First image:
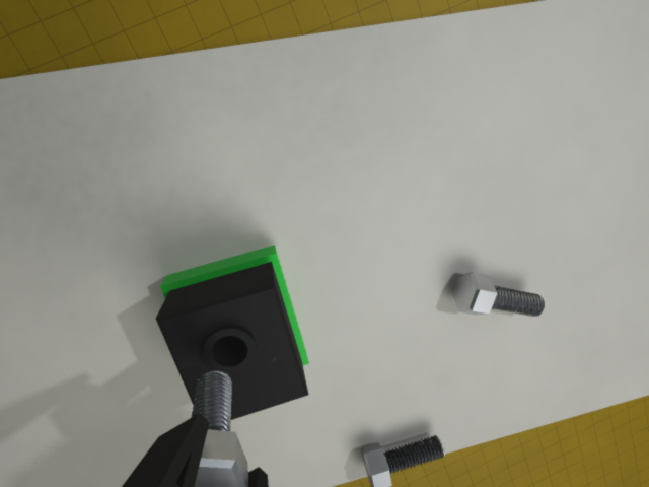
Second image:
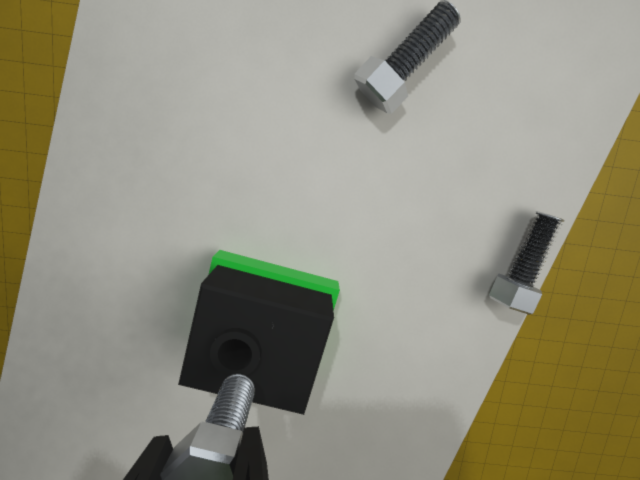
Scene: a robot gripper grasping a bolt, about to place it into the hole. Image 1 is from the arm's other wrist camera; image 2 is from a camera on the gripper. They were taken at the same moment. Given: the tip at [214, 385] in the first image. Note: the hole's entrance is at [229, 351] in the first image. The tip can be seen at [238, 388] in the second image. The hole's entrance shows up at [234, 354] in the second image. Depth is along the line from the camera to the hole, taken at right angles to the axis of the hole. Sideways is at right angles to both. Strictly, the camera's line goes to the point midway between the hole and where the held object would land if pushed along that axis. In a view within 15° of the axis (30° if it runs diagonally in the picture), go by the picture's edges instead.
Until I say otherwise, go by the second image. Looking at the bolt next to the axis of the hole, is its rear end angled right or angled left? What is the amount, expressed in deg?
Left, 1 degree

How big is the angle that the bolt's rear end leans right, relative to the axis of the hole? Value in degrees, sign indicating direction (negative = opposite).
-1

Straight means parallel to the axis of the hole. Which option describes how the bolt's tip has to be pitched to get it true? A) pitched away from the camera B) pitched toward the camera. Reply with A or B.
B

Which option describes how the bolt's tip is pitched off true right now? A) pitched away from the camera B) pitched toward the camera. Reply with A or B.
A

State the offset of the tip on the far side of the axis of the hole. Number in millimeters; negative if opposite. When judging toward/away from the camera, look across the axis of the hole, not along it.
+6

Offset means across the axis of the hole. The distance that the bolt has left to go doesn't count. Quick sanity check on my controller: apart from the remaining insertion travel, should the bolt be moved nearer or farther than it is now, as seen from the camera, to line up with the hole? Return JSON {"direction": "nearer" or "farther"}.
{"direction": "nearer"}
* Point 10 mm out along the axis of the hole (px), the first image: [228, 367]
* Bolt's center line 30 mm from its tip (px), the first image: [207, 453]
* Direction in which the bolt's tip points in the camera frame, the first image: [-0.21, -0.26, 0.94]
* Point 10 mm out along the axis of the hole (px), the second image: [229, 369]
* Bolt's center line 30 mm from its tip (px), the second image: [216, 450]
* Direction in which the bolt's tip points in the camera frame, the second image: [-0.01, -0.17, 0.99]
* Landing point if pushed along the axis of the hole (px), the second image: [243, 372]
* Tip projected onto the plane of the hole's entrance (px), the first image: [216, 367]
